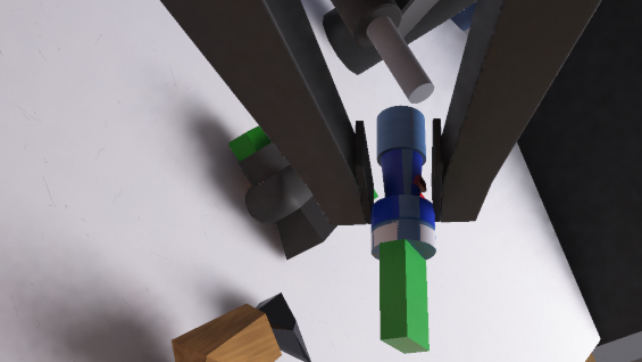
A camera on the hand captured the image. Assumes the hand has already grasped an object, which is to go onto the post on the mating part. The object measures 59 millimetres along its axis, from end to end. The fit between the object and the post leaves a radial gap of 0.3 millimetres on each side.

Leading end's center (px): (400, 119)
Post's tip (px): (421, 93)
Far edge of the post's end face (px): (425, 99)
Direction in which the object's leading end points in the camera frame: [-0.04, -0.93, 0.36]
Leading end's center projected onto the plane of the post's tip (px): (381, 87)
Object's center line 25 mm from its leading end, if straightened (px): (449, 198)
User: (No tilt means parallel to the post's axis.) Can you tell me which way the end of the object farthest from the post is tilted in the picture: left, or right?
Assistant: Left
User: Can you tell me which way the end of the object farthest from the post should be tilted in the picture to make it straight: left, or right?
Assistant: Right
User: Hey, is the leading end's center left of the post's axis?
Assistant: Yes
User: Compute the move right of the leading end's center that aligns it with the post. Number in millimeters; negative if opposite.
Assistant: 8.3
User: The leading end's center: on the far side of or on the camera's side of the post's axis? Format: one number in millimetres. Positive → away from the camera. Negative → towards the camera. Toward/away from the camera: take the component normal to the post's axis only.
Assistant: -14.4
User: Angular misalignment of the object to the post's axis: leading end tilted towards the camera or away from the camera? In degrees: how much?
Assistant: 11.4° away
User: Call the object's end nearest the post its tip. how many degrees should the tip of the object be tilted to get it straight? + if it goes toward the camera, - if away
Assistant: +11.4°
